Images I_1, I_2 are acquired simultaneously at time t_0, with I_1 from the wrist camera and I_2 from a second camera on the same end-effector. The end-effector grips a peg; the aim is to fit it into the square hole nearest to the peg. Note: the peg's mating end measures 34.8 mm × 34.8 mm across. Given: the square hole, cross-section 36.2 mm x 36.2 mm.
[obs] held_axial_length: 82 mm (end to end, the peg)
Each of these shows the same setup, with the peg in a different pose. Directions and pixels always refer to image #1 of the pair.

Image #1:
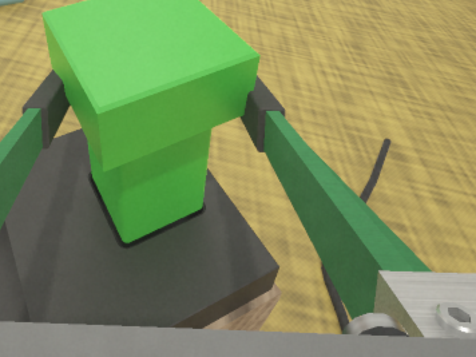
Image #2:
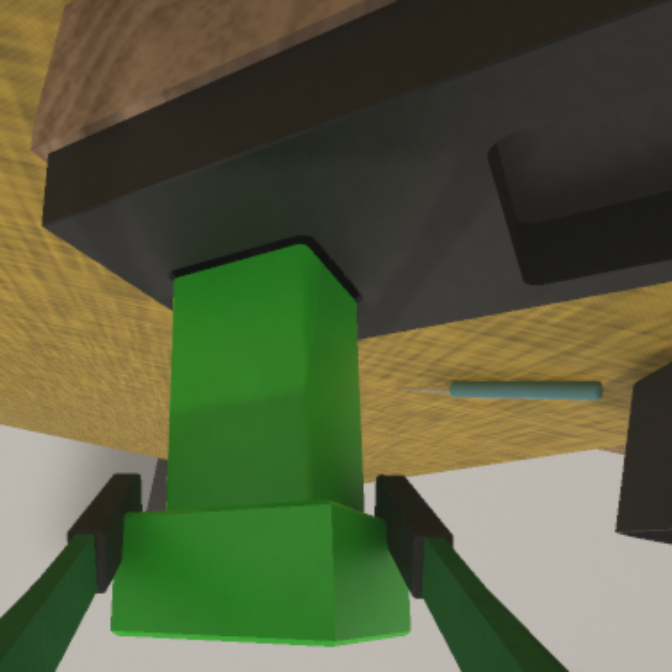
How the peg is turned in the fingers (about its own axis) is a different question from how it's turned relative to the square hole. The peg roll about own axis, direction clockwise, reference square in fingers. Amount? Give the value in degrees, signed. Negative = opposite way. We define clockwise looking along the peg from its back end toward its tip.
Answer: -27.3

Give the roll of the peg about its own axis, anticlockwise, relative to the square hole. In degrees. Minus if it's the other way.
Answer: 0.0

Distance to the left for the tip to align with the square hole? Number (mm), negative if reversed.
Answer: 0.3

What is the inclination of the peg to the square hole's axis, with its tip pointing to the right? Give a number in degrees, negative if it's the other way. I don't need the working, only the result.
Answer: 0.1

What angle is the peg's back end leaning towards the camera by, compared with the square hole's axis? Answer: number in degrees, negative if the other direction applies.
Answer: 0.3
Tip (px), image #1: (145,189)

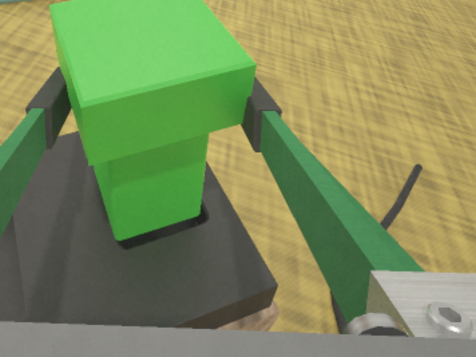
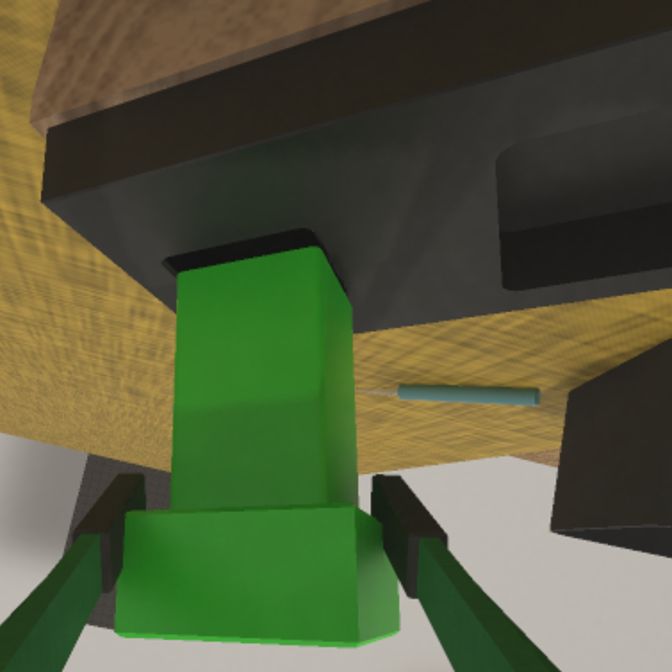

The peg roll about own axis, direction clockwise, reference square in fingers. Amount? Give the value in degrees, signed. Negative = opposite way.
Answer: -19.9

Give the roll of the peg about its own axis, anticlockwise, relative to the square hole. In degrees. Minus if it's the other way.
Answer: -0.9

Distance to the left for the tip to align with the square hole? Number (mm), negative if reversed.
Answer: -2.2

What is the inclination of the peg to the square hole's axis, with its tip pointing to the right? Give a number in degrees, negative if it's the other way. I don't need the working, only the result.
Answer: 0.0

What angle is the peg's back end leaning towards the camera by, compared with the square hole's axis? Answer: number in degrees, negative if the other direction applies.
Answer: 0.0
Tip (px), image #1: (144,189)

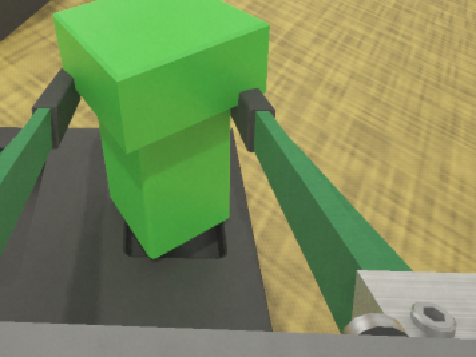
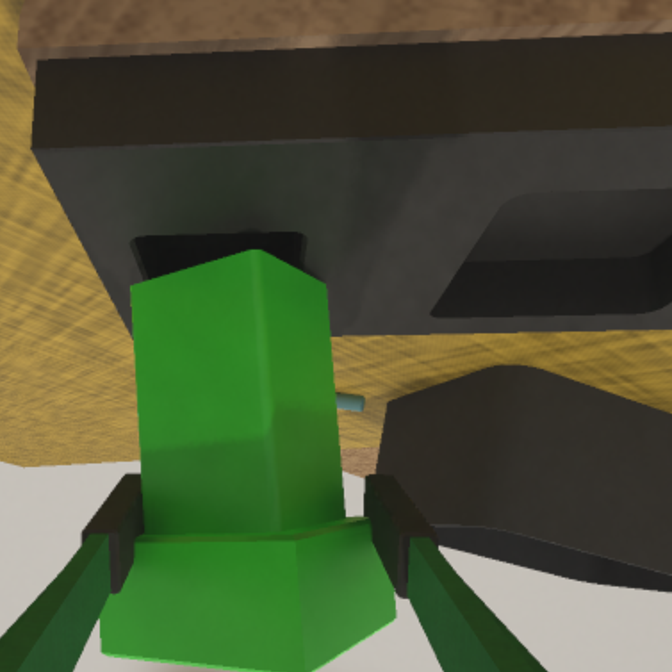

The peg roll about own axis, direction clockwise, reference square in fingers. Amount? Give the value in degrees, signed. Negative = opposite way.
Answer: -30.3

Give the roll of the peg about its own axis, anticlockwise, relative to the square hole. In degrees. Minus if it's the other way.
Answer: 30.7

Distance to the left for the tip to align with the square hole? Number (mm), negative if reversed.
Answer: -2.2

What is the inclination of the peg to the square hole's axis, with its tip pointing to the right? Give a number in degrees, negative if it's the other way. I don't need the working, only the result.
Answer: 3.8

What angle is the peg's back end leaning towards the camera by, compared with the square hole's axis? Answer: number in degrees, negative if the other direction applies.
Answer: -7.3
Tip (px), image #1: (167,204)

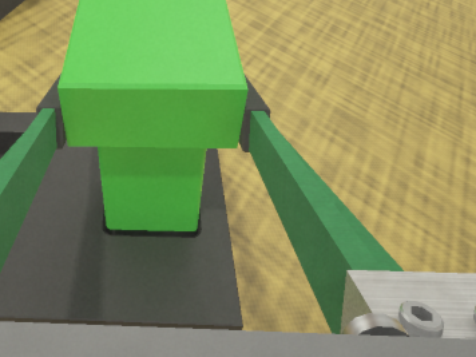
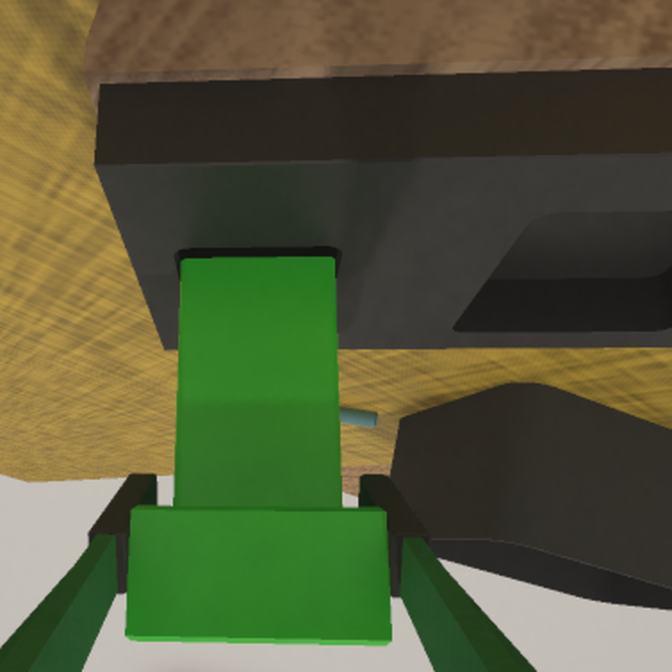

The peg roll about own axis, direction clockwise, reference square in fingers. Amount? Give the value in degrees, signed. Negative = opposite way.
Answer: 0.0

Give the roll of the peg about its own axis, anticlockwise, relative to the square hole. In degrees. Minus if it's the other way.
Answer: 0.0

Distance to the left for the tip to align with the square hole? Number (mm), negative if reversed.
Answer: 0.0

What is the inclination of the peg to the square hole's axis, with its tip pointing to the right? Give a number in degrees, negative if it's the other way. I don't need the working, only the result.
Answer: 0.0

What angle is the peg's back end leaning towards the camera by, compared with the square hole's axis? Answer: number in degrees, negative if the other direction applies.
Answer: 0.0
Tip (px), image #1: (151,189)

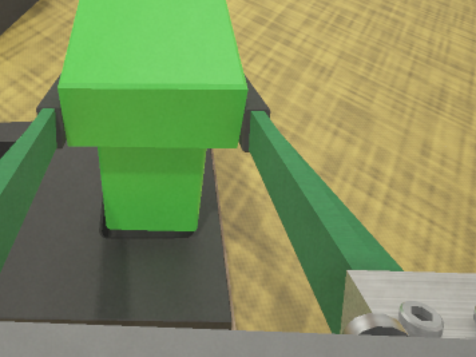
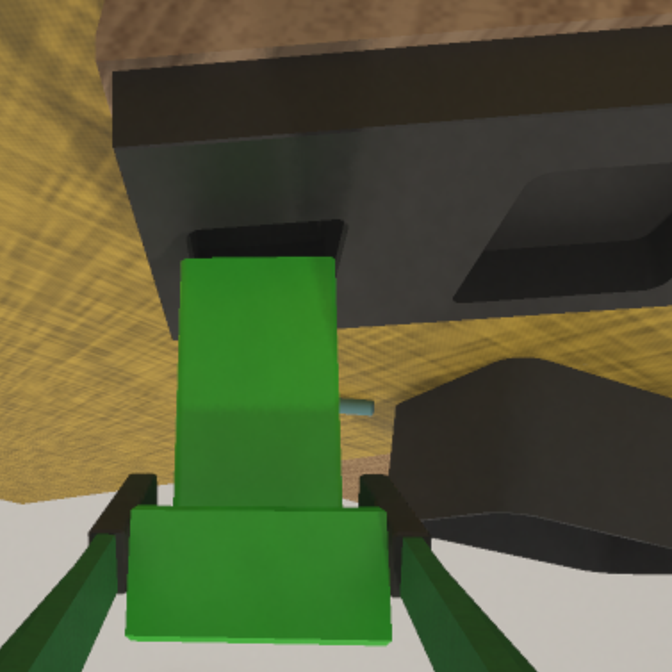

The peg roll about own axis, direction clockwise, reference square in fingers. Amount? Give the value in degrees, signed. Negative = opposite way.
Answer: 0.0

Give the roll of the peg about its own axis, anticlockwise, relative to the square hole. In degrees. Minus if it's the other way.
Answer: 0.3

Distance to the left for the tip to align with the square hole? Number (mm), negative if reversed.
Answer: 2.4

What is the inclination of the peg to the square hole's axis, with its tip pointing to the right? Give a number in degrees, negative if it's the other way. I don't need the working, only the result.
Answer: -4.0

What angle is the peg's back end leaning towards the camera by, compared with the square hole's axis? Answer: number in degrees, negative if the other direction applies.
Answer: -0.4
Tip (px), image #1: (151,189)

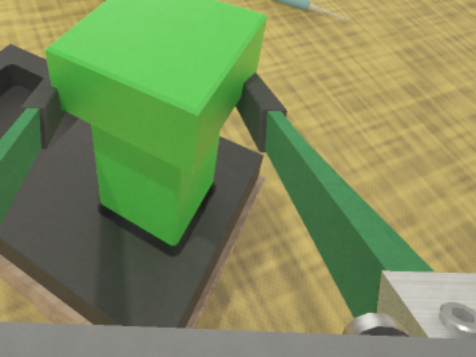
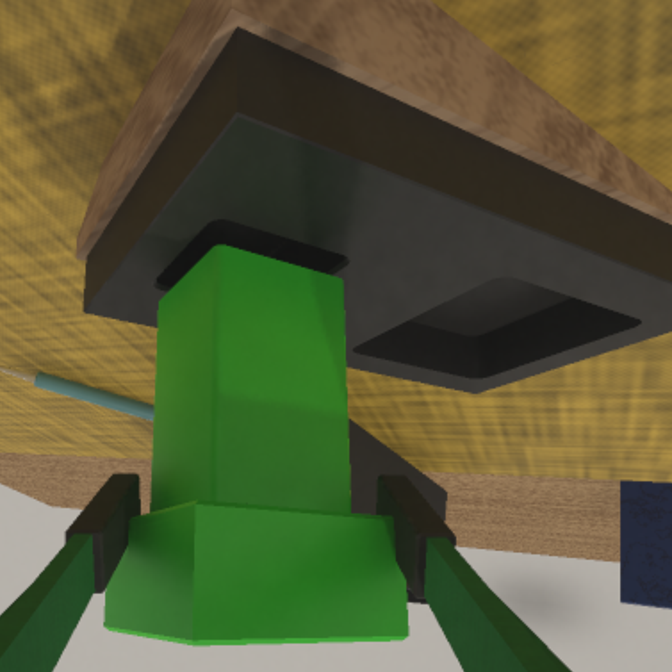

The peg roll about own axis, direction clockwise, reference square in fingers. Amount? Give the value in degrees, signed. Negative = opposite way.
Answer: 30.7

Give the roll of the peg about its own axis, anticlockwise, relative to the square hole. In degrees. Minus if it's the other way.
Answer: 0.0

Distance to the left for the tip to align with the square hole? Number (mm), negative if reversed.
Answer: 0.0

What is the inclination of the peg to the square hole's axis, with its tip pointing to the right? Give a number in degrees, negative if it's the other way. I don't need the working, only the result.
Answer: -0.1

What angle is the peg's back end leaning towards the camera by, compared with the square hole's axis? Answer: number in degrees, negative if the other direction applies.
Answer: 0.1
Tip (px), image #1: (157,190)
